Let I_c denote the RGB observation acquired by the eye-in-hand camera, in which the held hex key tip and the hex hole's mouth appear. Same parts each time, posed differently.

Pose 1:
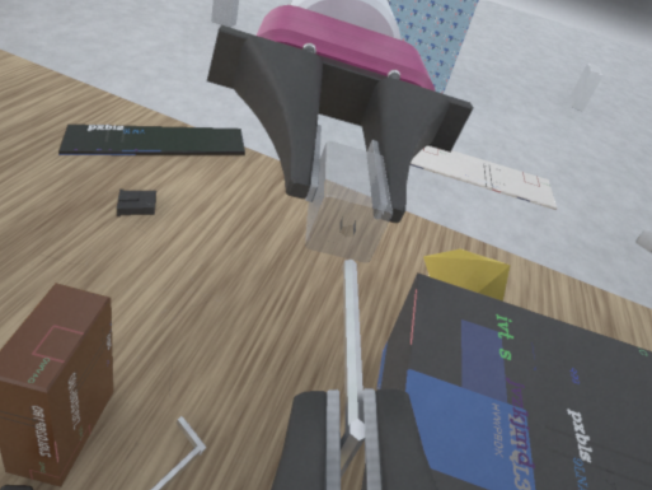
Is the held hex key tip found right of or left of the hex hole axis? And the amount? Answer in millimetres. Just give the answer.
0.0 mm

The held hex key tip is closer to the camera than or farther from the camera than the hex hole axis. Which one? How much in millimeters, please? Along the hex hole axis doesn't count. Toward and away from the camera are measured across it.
farther, 0.2 mm

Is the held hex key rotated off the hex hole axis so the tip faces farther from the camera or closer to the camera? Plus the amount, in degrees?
0 degrees

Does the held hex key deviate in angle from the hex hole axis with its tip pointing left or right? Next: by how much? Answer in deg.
0 degrees

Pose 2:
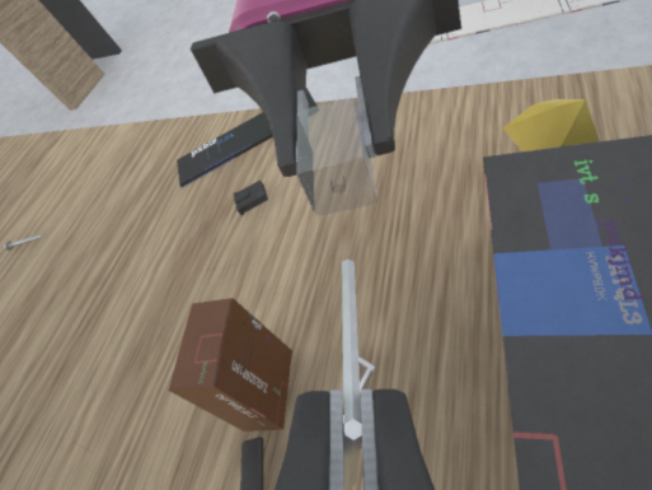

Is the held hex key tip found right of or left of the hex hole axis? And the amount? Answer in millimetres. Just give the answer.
right, 0.8 mm

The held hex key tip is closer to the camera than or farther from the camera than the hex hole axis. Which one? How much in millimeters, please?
farther, 2.6 mm

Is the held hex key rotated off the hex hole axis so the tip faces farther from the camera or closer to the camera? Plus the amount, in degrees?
farther, 10 degrees

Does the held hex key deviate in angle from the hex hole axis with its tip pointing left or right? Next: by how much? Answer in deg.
right, 2 degrees

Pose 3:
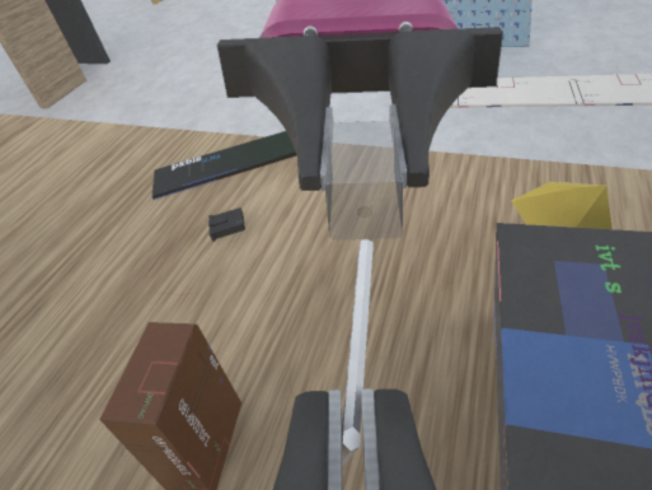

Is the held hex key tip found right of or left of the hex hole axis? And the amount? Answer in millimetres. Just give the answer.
right, 0.1 mm

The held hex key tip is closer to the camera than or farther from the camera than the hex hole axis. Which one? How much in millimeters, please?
farther, 1.3 mm

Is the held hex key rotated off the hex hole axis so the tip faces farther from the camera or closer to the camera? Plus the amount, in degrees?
closer, 11 degrees

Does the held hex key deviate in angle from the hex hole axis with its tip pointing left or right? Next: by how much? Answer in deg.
right, 6 degrees

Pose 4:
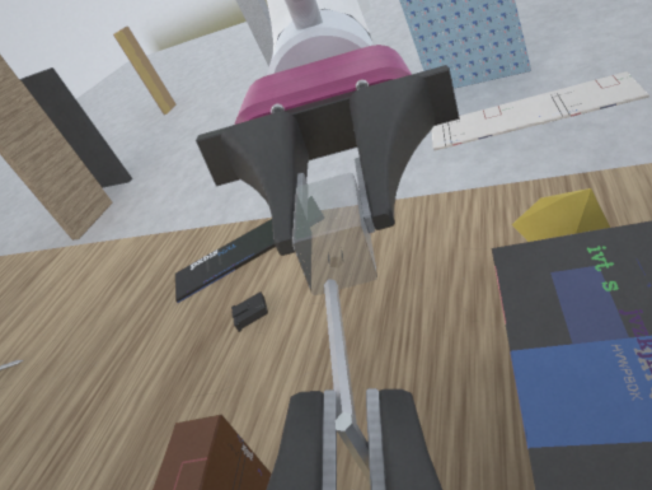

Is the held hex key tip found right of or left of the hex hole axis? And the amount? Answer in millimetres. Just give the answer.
left, 1.4 mm

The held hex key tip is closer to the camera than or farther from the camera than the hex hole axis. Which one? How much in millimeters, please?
closer, 0.1 mm

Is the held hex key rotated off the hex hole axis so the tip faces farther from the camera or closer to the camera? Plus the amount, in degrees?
farther, 6 degrees

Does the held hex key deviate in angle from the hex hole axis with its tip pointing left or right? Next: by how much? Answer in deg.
left, 3 degrees

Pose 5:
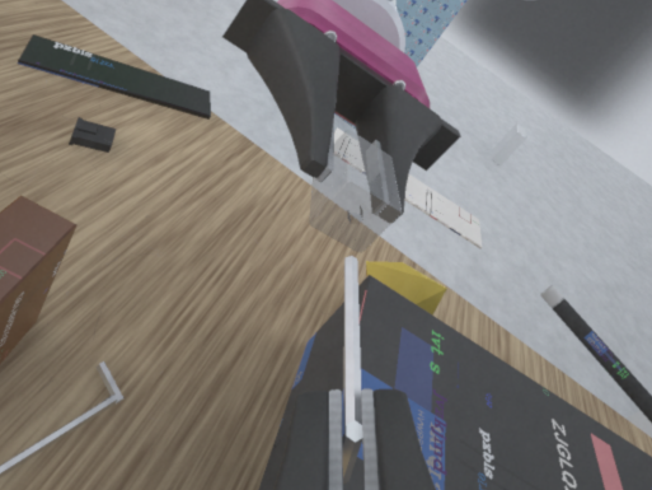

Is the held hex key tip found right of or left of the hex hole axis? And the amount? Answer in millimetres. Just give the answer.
left, 1.5 mm

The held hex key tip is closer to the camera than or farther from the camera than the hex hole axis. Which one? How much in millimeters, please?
closer, 1.1 mm

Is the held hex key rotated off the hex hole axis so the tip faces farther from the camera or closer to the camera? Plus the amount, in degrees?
closer, 2 degrees

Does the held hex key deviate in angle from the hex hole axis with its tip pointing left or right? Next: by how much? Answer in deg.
right, 1 degree

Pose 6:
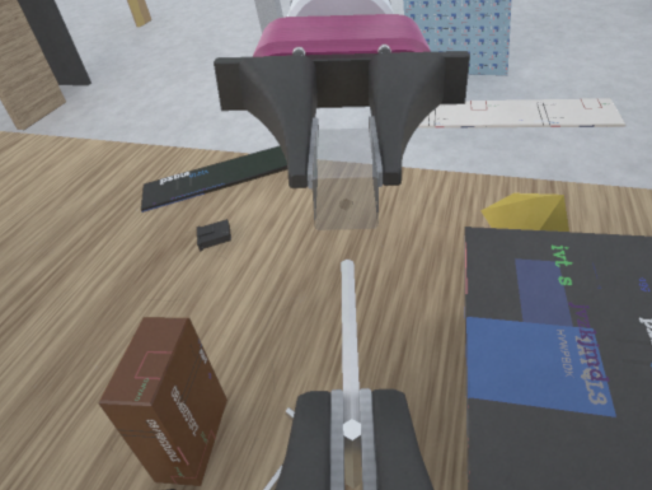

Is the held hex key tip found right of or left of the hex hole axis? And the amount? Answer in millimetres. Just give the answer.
0.0 mm

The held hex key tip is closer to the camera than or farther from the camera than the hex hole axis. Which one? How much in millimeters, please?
0.0 mm

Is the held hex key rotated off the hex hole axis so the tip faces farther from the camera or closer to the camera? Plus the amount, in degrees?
0 degrees

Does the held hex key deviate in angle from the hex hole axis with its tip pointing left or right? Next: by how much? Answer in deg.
0 degrees

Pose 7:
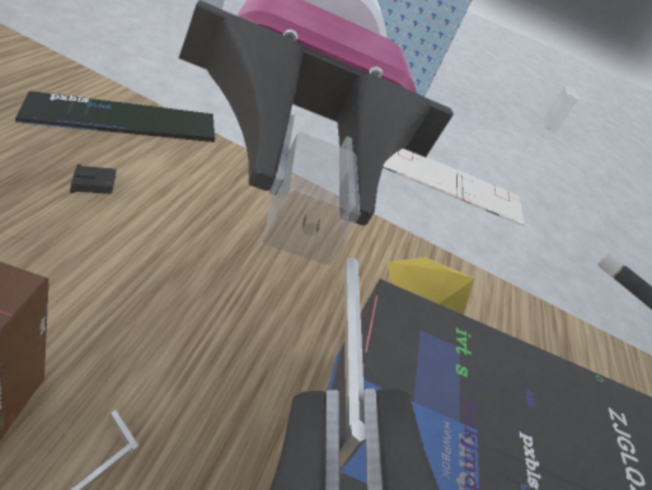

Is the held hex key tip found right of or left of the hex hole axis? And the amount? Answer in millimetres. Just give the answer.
right, 8.9 mm

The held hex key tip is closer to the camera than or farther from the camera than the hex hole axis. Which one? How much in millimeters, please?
farther, 4.9 mm

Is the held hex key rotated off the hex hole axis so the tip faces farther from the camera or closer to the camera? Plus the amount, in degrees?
closer, 1 degree

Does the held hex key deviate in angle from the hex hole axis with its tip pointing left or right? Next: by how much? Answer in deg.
0 degrees

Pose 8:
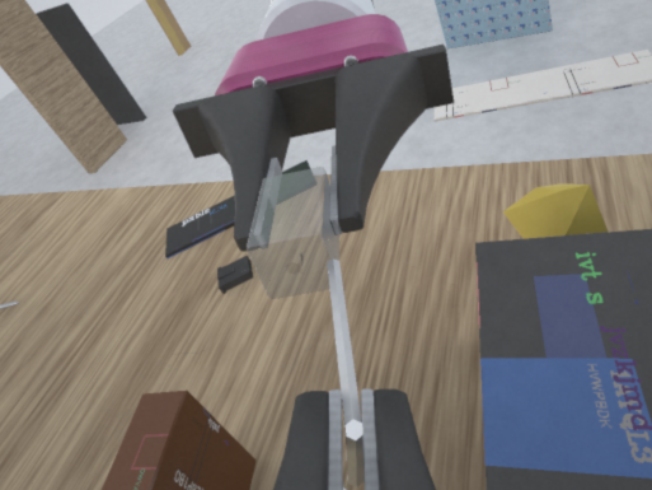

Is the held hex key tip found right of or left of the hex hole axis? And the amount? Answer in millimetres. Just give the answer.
right, 8.6 mm

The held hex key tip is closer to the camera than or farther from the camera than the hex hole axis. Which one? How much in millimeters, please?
closer, 2.7 mm

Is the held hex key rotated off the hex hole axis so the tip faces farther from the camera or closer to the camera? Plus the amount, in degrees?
farther, 1 degree

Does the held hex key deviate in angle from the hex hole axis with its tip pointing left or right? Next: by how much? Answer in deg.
left, 6 degrees
